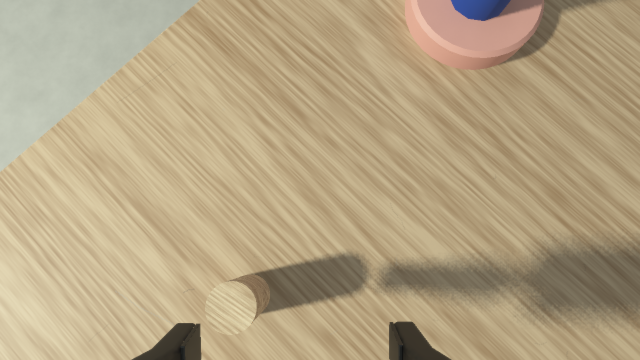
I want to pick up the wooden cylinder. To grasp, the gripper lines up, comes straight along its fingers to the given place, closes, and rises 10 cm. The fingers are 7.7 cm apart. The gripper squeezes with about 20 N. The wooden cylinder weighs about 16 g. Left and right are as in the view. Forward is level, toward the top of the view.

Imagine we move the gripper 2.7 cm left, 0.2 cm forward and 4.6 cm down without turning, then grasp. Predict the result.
It's held firmly, and lifts cleanly.

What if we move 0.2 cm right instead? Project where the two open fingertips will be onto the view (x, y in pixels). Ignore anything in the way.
(205, 340) and (393, 339)
